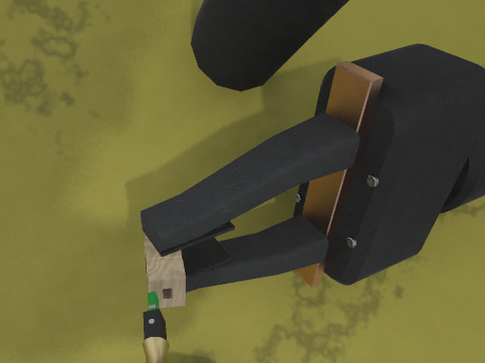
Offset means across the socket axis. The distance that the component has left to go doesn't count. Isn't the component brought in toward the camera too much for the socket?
Yes

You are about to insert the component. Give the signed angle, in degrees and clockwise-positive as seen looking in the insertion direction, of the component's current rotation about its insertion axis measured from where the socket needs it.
-15°

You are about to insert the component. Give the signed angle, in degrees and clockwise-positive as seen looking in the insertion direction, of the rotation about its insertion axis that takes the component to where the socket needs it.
+15°

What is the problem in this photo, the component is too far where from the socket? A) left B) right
A

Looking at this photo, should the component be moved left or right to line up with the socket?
It should be moved right.

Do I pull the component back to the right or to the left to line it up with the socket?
right

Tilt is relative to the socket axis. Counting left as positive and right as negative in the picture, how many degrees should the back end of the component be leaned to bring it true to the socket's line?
-2°

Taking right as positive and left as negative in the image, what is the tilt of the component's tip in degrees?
2°
